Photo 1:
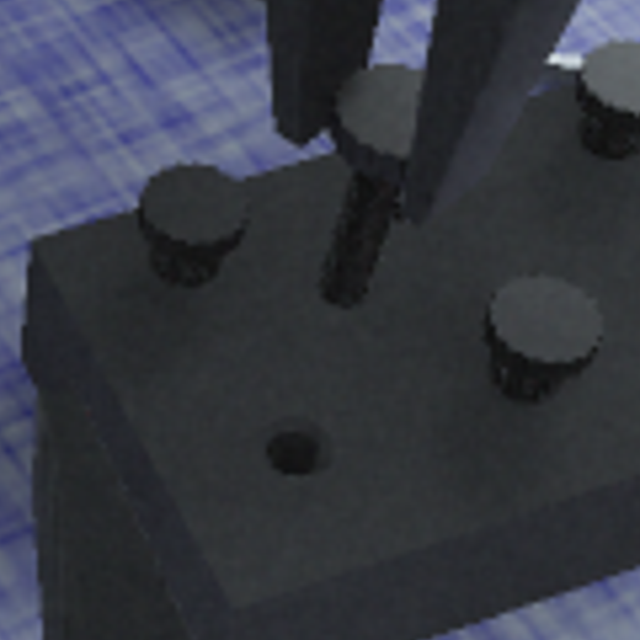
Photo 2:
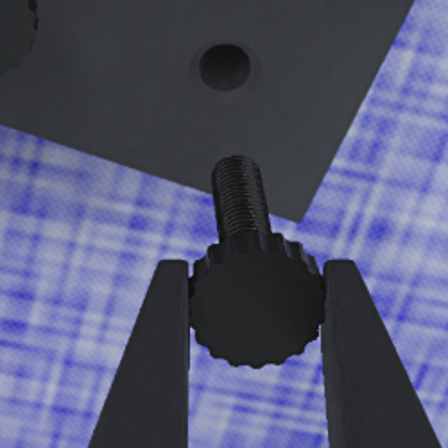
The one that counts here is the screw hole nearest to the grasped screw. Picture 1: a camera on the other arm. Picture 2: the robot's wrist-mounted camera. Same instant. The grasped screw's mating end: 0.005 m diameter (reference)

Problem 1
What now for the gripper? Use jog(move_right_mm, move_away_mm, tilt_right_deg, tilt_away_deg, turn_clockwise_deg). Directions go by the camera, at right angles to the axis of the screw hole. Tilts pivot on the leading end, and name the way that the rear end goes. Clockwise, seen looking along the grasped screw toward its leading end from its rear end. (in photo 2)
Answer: jog(0.1, 1.2, -2, 3, 0)
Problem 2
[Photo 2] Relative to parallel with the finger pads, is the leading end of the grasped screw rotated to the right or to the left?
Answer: Left
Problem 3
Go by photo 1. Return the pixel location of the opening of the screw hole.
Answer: (296, 447)
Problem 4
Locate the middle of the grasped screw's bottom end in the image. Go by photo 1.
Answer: (341, 290)
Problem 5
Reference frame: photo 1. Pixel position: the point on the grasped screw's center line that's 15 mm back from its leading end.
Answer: (376, 184)
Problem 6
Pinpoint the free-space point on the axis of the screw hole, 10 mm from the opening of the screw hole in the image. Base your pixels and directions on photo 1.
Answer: (311, 390)
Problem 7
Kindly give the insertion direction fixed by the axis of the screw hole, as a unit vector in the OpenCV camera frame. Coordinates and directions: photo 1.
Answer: [-0.01, 0.59, 0.81]
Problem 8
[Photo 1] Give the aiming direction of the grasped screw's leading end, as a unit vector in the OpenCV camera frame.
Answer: [-0.06, 0.60, 0.80]
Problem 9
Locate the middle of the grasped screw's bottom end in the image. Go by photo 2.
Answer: (235, 176)
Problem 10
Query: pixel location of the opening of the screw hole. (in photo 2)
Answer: (225, 72)
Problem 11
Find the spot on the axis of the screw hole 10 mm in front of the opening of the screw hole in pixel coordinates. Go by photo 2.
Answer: (229, 115)
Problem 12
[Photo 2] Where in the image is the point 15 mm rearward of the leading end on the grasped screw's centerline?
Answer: (248, 253)
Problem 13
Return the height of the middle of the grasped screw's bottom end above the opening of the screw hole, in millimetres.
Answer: 24.8
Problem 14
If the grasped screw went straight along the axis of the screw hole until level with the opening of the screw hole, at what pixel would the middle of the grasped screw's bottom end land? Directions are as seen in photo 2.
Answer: (223, 62)
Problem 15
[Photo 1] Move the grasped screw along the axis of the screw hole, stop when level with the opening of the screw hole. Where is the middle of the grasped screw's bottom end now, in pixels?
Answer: (302, 439)
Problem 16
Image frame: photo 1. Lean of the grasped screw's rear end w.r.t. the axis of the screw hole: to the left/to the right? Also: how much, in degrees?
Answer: 2.4° right
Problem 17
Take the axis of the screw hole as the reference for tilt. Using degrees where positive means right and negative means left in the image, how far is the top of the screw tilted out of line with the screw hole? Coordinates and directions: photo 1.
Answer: 2.4°
